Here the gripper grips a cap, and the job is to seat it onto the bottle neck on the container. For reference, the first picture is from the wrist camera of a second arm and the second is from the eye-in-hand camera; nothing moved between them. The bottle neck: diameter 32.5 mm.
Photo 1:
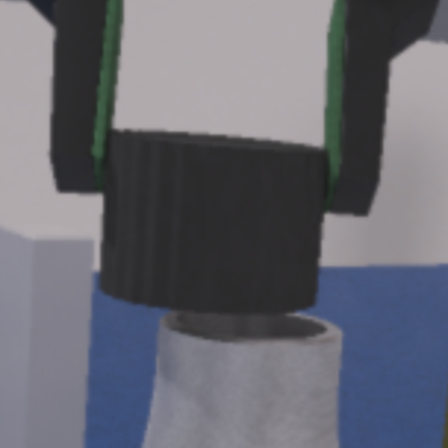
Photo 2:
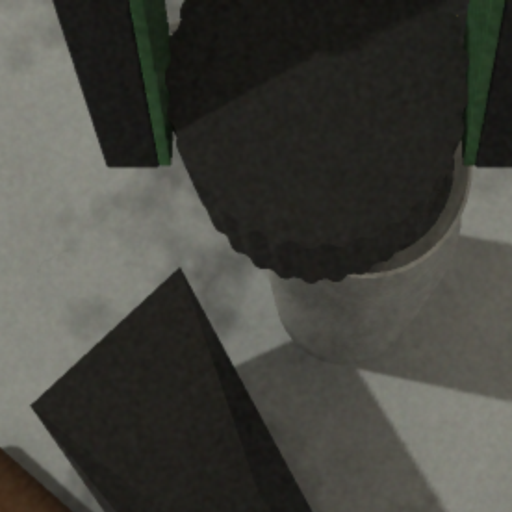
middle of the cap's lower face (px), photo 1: (208, 294)
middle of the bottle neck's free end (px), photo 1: (252, 323)
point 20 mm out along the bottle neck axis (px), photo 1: (260, 211)
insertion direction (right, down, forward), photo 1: [-0.09, 0.98, 0.20]
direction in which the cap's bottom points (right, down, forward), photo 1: [-0.09, 0.98, 0.19]
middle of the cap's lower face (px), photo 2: (317, 150)
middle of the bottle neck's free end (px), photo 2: (368, 167)
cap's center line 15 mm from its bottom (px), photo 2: (317, 118)
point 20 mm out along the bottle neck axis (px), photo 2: (376, 127)
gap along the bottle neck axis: 4.4 mm
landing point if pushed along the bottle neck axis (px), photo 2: (317, 158)
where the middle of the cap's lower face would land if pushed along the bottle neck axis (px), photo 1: (207, 318)
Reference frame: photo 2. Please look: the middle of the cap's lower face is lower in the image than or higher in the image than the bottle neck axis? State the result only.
higher
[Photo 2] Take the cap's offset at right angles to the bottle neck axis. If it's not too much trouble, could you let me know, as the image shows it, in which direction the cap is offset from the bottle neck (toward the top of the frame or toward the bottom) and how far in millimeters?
Toward the top of the frame, 1.3 mm
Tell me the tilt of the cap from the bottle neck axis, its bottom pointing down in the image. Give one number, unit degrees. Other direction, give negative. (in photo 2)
0.1
